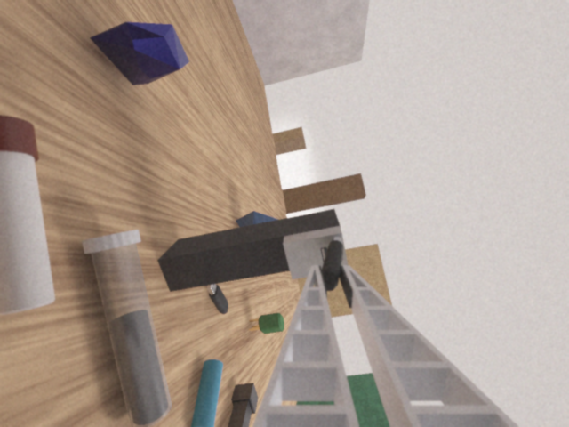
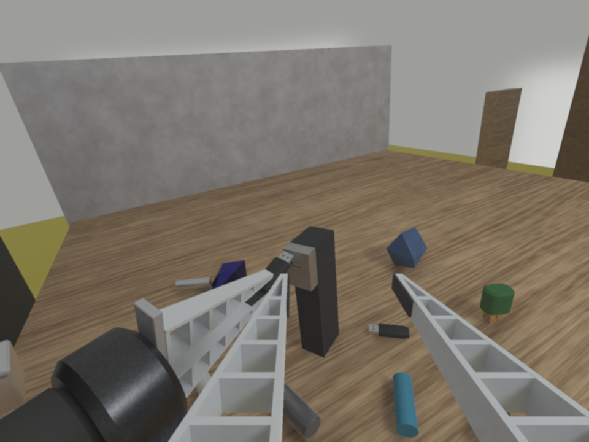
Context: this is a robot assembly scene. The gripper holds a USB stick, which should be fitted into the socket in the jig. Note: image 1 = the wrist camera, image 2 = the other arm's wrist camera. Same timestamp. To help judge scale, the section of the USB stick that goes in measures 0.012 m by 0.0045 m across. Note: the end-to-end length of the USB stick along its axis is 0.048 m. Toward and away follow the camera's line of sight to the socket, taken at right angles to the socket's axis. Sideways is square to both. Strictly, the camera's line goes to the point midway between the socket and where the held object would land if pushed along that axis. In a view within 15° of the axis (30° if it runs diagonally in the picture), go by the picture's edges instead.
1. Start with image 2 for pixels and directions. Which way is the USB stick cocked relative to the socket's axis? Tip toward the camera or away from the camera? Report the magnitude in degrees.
Toward, 9 degrees

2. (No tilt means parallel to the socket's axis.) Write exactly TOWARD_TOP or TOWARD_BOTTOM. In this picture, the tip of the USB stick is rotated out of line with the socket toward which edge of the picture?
TOWARD_TOP

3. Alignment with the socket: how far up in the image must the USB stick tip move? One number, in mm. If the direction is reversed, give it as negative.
-12

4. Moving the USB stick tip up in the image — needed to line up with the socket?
No

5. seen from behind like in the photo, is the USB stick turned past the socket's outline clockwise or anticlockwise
clockwise

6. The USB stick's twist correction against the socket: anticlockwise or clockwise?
The twist correction is anticlockwise.

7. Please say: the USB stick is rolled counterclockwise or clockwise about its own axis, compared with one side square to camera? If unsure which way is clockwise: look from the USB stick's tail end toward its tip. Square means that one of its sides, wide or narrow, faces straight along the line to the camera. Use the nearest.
Counterclockwise
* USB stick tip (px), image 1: [337, 244]
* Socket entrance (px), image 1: [324, 255]
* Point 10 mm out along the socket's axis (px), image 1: [325, 261]
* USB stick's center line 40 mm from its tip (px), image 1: [330, 273]
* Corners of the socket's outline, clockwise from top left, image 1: [320, 248], [326, 246], [329, 261], [323, 263]
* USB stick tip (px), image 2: [288, 254]
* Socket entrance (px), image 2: [296, 264]
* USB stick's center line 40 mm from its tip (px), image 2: [265, 282]
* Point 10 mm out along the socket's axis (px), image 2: [290, 269]
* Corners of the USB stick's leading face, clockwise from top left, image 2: [283, 250], [293, 255], [293, 258], [283, 253]
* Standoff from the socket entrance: 1 mm
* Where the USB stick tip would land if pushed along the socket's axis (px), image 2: [289, 254]
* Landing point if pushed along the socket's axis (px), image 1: [337, 243]
